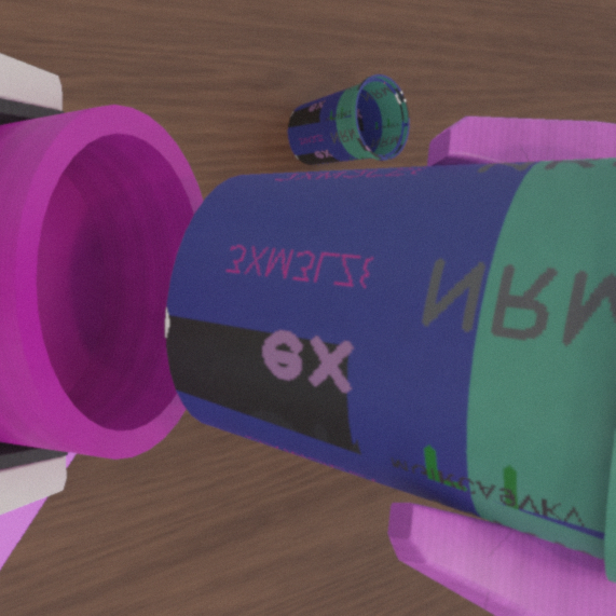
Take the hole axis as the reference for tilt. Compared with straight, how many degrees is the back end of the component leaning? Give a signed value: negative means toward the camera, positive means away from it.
-2.6°
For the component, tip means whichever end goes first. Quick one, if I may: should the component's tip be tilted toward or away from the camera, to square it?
Toward
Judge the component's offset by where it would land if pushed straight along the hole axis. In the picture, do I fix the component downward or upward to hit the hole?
Fix it upward in the picture.
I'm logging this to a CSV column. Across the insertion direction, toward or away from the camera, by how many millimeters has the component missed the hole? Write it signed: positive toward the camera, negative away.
-6.8
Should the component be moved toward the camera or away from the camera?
toward the camera
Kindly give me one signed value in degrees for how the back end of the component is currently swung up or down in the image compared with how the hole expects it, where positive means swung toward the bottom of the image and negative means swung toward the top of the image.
+7.2°
